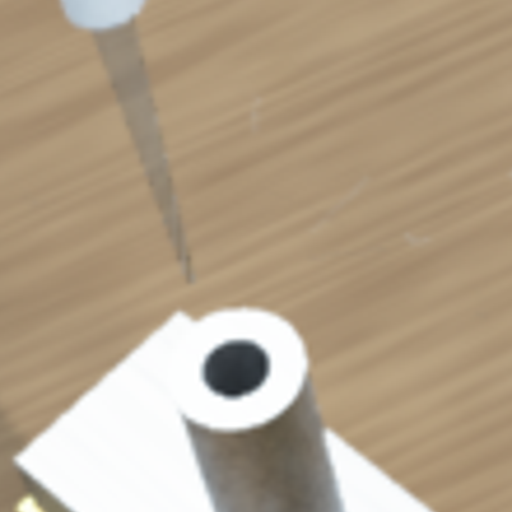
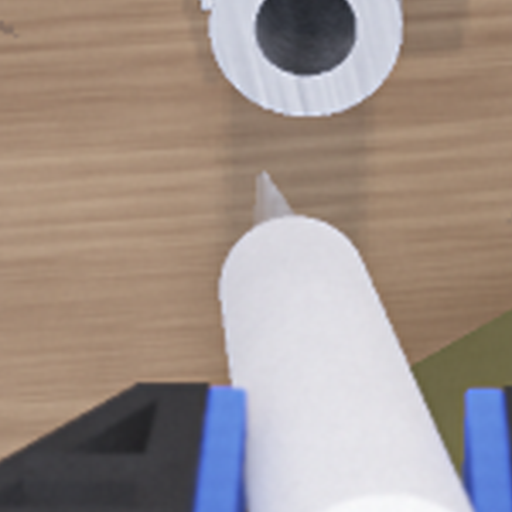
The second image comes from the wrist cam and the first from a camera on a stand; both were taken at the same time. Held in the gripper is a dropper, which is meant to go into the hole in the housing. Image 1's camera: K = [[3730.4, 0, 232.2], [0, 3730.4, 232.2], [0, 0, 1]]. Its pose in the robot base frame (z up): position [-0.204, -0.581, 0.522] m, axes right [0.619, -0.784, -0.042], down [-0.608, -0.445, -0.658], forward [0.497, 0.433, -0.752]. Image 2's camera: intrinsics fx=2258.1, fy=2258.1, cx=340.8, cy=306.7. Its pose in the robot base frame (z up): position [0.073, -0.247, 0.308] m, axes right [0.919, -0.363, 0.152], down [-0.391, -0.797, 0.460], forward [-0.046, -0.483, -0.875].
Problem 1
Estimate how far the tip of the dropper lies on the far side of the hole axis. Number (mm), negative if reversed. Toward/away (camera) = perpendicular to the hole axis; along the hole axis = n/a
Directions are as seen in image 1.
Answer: -4
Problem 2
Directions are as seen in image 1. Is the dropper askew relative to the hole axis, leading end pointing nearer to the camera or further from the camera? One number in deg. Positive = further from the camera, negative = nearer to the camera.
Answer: -17.8
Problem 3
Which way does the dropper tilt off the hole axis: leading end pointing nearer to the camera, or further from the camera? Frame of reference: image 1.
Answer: Nearer
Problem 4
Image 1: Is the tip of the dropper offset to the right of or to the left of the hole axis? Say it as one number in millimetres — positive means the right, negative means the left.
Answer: -3
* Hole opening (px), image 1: [235, 368]
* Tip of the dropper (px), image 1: [191, 282]
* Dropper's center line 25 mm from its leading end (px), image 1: [150, 148]
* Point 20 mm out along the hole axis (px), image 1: [214, 298]
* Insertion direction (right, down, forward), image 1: [0.16, 0.56, 0.81]
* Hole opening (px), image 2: [305, 29]
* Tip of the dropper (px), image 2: [262, 179]
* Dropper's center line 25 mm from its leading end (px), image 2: [276, 226]
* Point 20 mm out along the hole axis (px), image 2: [300, 105]
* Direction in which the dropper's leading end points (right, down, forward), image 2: [-0.08, -0.22, 0.97]
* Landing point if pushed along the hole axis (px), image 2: [274, 53]
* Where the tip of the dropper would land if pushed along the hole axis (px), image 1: [226, 393]
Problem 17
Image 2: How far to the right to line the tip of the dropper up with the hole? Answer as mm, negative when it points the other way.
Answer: 3
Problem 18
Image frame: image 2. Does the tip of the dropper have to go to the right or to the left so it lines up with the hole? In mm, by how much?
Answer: Right, 3 mm
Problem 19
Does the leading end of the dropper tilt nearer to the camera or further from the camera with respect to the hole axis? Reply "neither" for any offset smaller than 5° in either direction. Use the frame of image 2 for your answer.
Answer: Further
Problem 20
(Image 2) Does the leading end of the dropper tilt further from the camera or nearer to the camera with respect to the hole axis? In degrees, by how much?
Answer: Further, 17.4°
